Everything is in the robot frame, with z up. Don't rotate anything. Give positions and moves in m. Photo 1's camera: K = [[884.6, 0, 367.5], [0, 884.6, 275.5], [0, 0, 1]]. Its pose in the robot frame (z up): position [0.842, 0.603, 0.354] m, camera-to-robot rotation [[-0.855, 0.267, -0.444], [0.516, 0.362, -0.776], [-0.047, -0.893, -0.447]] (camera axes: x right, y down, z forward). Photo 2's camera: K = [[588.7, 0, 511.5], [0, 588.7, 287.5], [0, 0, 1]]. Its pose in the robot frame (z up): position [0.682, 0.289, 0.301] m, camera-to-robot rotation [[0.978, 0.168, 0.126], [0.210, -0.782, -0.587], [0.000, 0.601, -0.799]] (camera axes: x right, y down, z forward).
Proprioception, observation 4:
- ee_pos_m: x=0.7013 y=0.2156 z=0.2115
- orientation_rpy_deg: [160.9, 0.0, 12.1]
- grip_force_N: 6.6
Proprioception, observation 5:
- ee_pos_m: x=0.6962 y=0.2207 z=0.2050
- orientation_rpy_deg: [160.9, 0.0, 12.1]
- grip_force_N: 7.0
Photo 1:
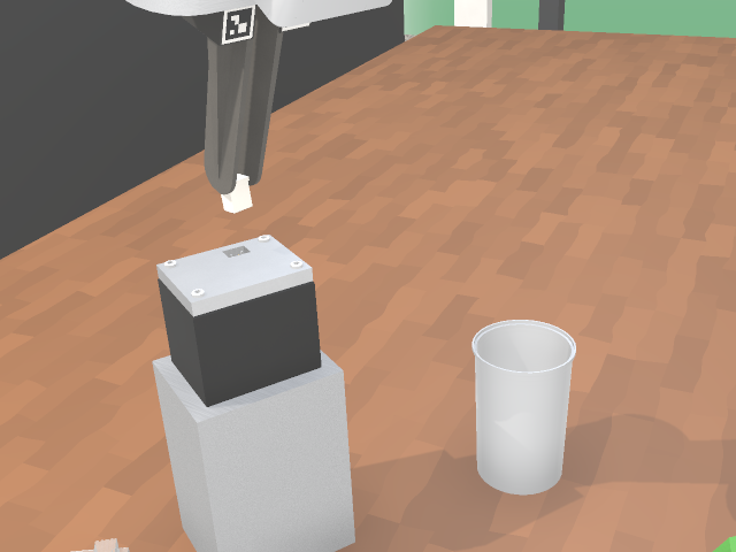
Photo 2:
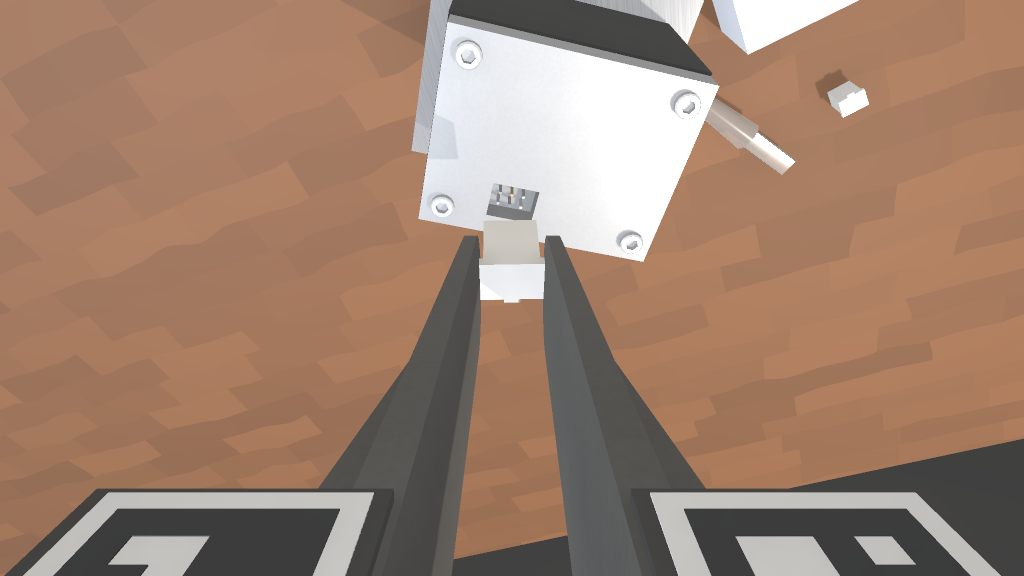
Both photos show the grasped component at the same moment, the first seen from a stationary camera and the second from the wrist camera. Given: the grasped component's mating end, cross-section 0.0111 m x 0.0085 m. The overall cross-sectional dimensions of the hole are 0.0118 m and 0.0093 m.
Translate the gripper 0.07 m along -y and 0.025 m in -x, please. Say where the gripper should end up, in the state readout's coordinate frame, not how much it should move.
x=0.6712 y=0.1507 z=0.2050
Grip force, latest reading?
7.0 N
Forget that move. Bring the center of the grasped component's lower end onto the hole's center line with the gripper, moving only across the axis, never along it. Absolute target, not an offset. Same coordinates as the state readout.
x=0.6980 y=0.2152 z=0.2050
